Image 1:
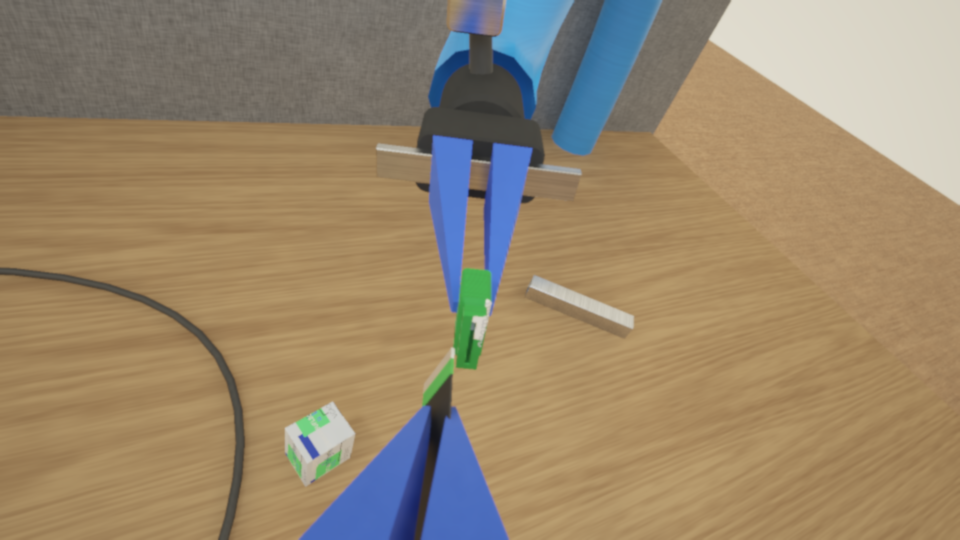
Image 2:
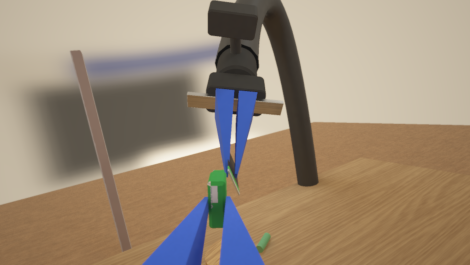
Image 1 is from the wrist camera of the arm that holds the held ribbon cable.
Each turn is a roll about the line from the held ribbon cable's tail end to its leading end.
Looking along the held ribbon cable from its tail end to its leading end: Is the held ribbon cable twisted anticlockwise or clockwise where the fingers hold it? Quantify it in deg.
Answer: Clockwise, 28 degrees
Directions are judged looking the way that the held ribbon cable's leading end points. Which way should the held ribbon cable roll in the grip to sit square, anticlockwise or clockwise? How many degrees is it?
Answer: Anticlockwise, 28 degrees
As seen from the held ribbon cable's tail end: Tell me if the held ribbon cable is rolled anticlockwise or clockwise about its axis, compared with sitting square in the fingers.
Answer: Clockwise
